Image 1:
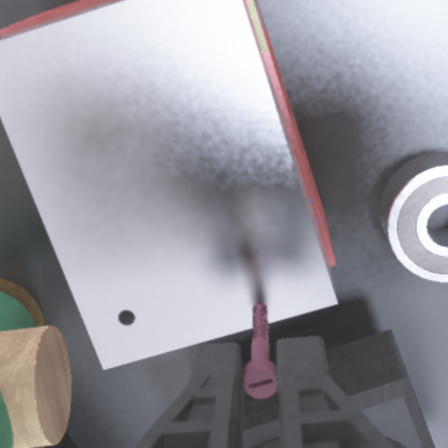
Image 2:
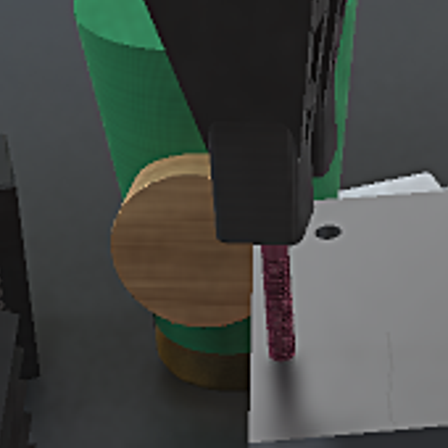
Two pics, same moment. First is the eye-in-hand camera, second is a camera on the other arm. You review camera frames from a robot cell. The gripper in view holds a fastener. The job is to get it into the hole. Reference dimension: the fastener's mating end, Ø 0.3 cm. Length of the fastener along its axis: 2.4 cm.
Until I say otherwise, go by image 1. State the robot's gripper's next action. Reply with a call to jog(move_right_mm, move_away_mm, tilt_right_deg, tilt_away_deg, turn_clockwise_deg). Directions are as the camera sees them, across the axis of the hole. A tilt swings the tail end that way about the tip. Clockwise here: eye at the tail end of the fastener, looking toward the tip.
jog(-24.5, 6.1, 0, 0, 0)
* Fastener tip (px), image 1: (260, 308)
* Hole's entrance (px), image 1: (126, 317)
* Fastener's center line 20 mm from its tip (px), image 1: (260, 369)
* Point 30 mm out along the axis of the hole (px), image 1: (93, 418)
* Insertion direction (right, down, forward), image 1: [0.01, -0.24, 0.97]
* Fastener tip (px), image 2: (282, 354)
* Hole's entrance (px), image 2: (327, 232)
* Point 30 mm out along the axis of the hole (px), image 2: (314, 6)
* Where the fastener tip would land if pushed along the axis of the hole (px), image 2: (282, 355)
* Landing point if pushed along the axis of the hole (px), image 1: (260, 308)
